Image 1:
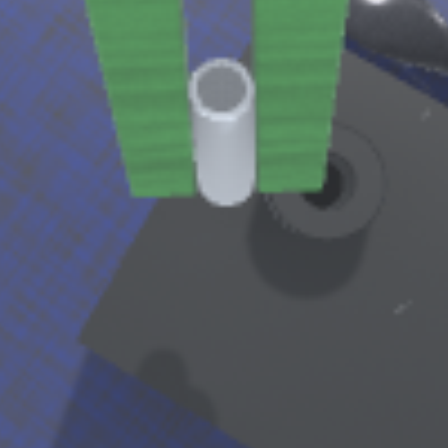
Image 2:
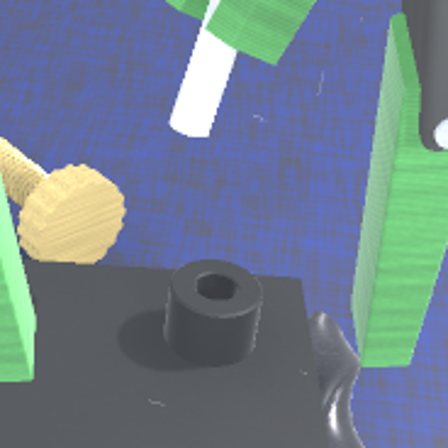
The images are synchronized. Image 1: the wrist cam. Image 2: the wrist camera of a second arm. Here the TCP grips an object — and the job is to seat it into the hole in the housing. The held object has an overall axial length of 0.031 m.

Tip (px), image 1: (226, 178)
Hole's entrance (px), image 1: (326, 181)
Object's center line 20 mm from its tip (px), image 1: (223, 123)
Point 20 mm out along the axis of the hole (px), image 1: (336, 178)
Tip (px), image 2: (188, 128)
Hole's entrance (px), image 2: (216, 285)
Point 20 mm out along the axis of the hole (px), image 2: (231, 180)
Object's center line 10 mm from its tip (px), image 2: (208, 69)
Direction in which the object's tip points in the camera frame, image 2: [-0.27, 0.86, 0.44]
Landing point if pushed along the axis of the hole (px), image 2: (175, 243)
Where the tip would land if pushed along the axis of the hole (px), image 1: (226, 181)
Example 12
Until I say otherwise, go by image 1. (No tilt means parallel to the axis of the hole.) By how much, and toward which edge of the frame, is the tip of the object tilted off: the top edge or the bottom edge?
15° toward the bottom edge
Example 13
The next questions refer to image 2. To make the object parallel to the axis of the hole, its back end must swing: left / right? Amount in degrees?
12° left
